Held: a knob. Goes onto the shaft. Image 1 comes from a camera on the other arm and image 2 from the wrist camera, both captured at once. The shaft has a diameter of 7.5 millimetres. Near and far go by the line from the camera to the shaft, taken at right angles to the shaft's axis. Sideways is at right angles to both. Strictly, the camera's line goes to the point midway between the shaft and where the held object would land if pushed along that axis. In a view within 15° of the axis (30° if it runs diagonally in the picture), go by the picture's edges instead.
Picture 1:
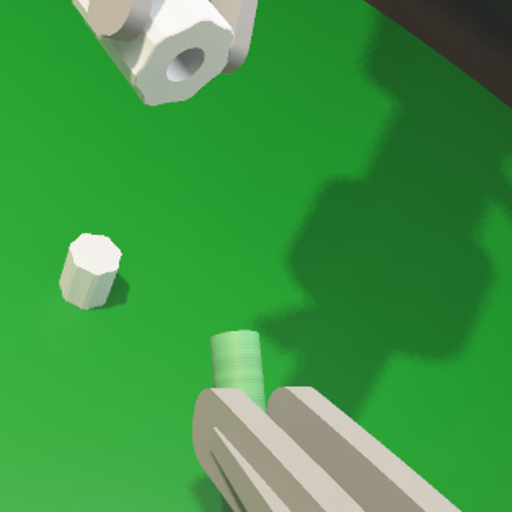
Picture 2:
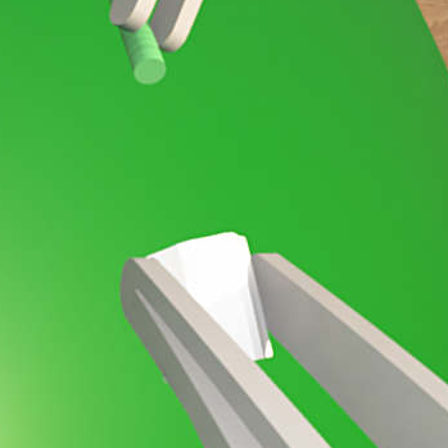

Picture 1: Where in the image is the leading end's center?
[185, 64]
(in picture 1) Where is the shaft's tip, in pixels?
[234, 336]
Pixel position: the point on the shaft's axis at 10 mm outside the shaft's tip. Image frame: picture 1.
[227, 271]
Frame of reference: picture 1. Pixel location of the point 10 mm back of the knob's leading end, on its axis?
[155, 26]
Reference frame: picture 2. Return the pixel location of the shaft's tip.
[150, 71]
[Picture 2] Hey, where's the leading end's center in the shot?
[191, 251]
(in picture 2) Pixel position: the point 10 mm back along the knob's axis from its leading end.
[203, 304]
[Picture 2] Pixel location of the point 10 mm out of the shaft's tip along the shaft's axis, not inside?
[160, 100]
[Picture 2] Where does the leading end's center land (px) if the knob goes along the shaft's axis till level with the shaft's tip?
[141, 81]
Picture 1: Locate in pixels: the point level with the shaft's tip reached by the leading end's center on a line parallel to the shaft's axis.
[224, 342]
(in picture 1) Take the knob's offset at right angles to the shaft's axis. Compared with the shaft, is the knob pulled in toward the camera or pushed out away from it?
Pushed out
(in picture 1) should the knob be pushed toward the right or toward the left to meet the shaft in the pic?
toward the right
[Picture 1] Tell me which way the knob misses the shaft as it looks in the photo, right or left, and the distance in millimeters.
Left, 1.5 millimeters
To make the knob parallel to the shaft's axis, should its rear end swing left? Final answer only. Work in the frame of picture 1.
No
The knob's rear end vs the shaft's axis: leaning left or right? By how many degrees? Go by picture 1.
23° left
